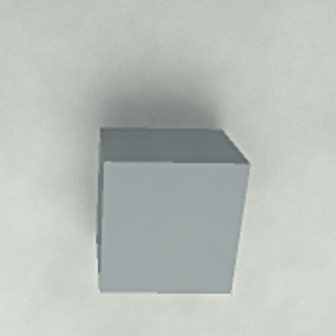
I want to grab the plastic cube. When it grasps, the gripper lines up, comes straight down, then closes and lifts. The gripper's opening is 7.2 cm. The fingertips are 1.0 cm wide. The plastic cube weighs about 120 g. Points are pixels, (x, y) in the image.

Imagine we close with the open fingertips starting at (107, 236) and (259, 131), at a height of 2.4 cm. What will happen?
A finger hits the plastic cube on the way in.
